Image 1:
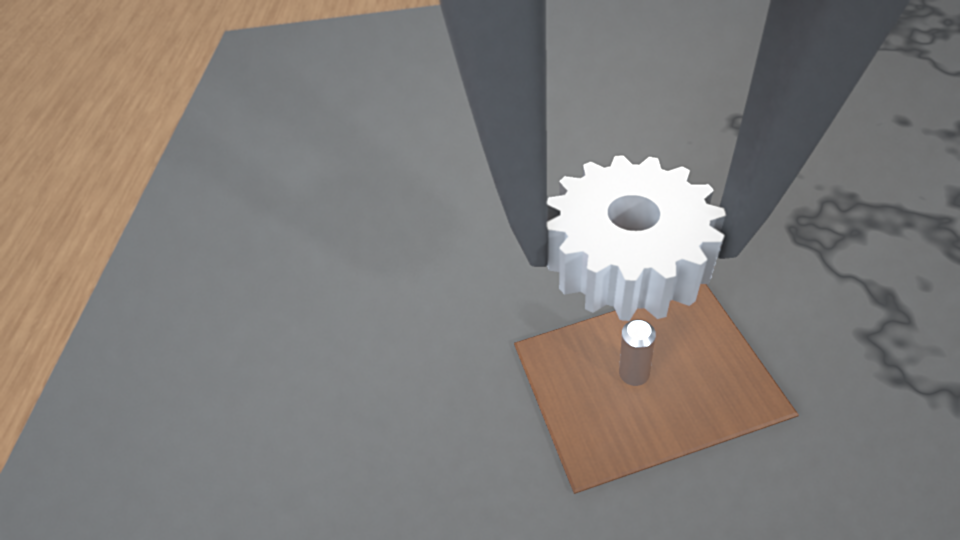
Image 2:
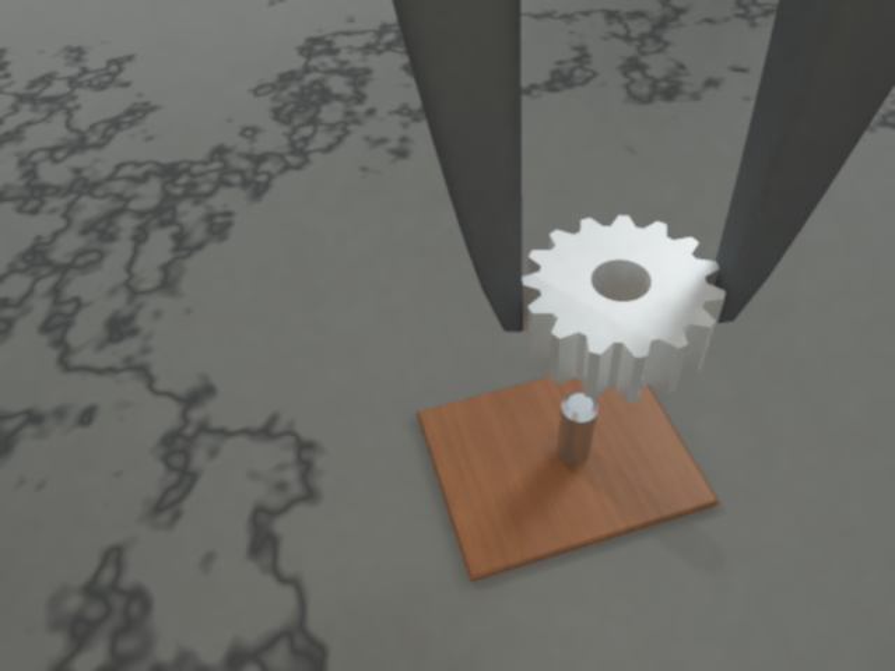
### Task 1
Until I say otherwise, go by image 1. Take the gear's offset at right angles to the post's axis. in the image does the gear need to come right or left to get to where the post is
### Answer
right
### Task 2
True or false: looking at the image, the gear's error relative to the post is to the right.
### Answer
False
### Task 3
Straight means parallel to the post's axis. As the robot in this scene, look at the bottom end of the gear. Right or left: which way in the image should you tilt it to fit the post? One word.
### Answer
right
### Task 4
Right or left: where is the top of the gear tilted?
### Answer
right
